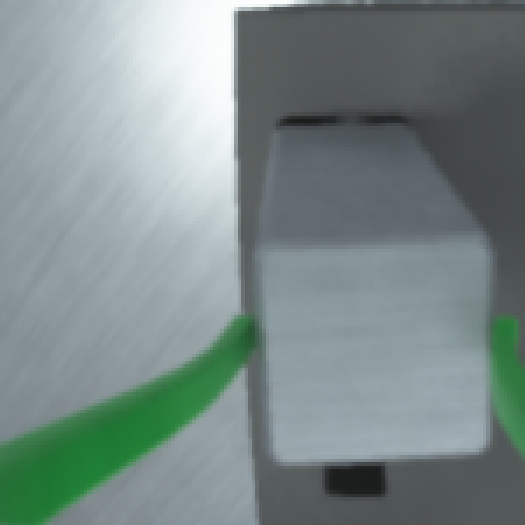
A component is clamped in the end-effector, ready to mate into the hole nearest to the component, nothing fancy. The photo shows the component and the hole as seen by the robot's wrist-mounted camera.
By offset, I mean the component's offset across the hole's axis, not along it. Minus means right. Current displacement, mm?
-2.2 mm
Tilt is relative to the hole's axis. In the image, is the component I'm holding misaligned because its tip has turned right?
No
